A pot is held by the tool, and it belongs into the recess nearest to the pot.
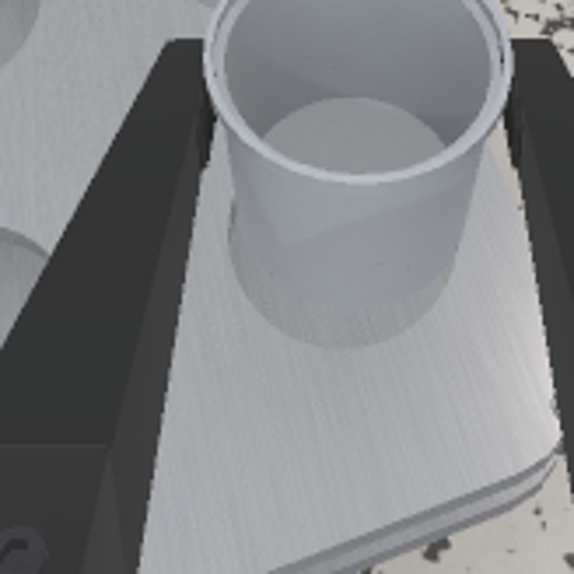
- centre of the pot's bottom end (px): (352, 192)
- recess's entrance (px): (343, 223)
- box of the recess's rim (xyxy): [228, 118, 458, 348]
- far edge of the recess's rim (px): (341, 117)
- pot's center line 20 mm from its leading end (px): (355, 103)
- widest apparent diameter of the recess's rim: 232 px
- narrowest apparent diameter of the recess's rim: 229 px
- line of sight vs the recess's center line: 26°
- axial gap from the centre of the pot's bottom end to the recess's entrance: 31 mm
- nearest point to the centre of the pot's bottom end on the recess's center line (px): (341, 126)
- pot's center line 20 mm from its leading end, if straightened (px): (351, 117)
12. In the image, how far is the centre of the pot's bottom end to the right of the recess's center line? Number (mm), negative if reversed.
1
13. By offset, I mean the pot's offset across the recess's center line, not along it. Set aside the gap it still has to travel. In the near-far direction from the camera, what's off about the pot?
It's too near the camera.
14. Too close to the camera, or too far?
Too close.
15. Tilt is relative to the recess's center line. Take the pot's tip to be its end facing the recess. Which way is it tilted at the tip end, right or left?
left
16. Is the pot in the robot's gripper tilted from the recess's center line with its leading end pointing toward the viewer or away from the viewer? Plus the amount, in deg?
toward, 6°
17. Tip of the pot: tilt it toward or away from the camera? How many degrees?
Away, 6°
